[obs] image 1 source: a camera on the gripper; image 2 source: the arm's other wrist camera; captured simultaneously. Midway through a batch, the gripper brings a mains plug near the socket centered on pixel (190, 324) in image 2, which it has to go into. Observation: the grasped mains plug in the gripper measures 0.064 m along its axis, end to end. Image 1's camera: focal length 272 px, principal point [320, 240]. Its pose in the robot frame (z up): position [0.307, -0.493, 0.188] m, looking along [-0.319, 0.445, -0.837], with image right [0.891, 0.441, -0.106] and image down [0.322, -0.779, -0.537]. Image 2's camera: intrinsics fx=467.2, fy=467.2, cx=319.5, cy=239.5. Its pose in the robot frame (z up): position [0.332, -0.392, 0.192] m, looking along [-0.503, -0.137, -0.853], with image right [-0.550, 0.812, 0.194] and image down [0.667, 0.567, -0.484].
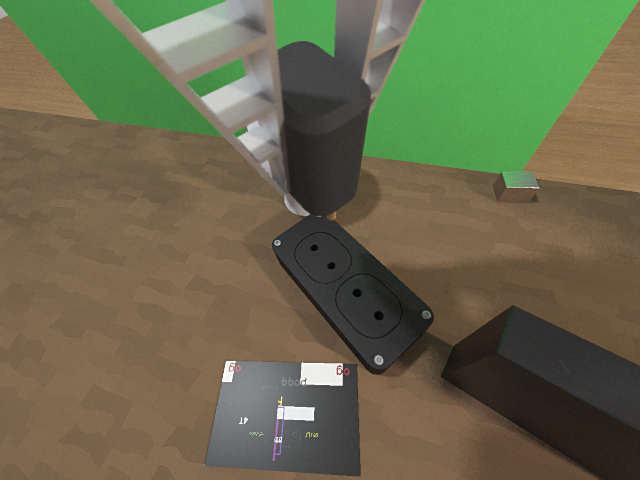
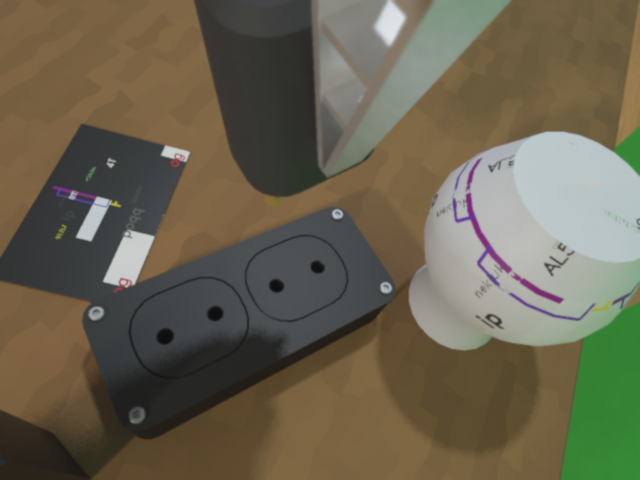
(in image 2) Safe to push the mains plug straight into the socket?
No. Swing the mains plug's tail end 10° right and 2° away from the camera, pivoting on its tip. Move the mains plug 30.1 mm left and 19.8 mm towards the camera. Then guide it straight in.

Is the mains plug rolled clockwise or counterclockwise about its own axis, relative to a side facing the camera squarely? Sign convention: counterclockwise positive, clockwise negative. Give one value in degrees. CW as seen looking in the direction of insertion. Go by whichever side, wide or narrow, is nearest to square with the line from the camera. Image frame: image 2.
29
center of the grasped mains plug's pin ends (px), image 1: [318, 203]
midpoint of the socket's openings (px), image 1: [367, 303]
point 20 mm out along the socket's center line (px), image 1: [369, 291]
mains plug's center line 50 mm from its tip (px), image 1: [311, 119]
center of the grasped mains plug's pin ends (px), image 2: [304, 185]
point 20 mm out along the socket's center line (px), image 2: [188, 304]
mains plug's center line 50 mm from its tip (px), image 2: [301, 29]
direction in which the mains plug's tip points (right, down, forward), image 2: [-0.02, 0.46, 0.89]
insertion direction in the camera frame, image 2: [-0.19, 0.48, 0.85]
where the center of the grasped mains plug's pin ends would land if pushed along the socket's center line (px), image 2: [276, 282]
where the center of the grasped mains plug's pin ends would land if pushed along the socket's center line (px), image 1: [329, 265]

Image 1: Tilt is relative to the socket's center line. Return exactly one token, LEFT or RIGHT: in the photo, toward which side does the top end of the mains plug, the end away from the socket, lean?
RIGHT

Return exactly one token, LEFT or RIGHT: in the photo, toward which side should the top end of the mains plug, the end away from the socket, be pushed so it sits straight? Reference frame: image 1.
LEFT

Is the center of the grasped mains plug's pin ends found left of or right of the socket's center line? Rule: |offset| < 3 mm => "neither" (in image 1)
left

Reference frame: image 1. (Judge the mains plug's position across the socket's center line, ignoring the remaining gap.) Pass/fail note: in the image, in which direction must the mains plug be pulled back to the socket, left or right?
Right

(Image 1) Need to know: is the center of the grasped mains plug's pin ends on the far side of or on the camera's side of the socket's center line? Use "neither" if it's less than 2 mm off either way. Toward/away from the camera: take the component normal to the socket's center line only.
far side

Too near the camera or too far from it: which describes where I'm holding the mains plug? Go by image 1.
Too far from it.
